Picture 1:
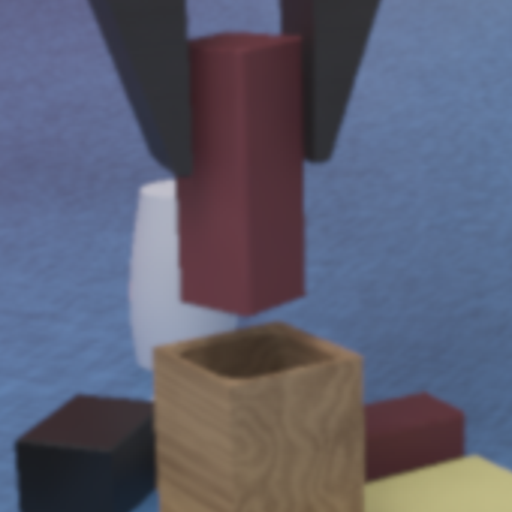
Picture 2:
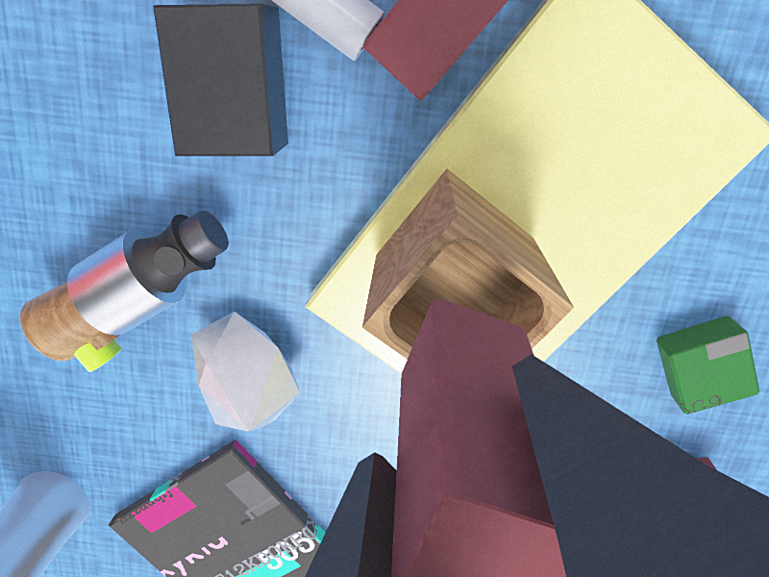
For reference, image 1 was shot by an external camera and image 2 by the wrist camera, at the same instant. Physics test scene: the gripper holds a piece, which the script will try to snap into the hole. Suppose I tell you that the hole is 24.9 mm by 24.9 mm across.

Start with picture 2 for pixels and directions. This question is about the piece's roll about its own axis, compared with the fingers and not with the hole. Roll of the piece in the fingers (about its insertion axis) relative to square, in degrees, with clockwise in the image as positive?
-31.6°

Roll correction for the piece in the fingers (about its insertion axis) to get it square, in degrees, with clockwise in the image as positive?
31.6°

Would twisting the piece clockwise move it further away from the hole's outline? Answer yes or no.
No

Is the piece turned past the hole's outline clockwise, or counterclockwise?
counterclockwise

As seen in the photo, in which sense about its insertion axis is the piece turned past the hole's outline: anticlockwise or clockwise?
anticlockwise

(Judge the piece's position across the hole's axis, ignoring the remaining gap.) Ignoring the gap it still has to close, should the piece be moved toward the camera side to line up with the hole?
Yes

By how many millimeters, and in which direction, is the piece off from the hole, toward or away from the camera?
1.9 mm away from the camera

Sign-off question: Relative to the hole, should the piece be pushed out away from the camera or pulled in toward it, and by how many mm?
In toward the camera, 1.9 mm

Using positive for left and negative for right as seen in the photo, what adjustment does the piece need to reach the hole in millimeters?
-1.8 mm

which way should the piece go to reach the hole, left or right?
right
